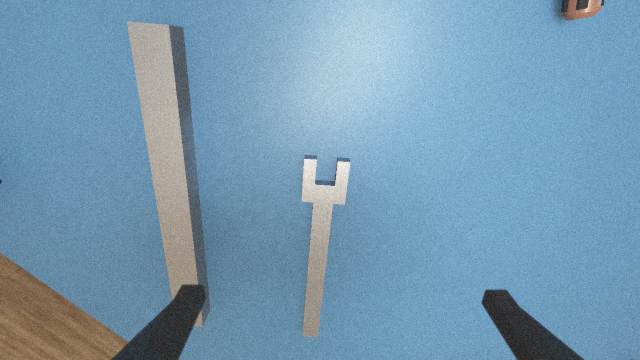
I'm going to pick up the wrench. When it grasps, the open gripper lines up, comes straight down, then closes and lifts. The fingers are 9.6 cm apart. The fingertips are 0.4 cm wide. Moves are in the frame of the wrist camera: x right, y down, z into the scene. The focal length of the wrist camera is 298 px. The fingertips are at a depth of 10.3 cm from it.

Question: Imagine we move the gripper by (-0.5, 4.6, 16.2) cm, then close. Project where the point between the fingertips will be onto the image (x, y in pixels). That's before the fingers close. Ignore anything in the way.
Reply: (323, 276)

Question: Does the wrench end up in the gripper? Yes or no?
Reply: Yes
